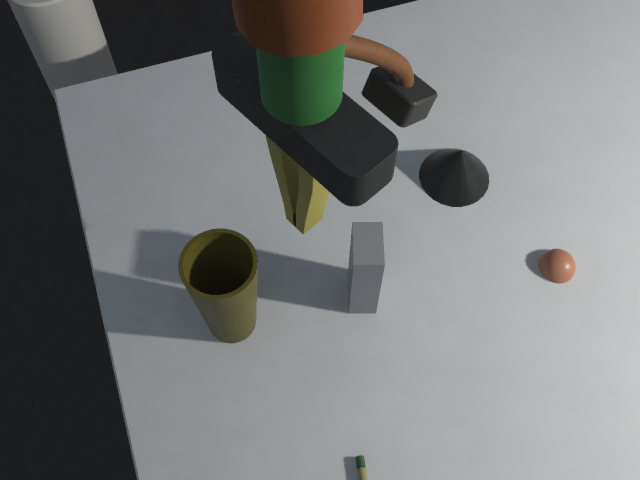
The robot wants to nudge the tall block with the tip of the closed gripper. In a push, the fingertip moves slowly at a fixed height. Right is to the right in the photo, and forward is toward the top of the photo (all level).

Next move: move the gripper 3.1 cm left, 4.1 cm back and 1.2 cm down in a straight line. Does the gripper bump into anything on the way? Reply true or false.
true
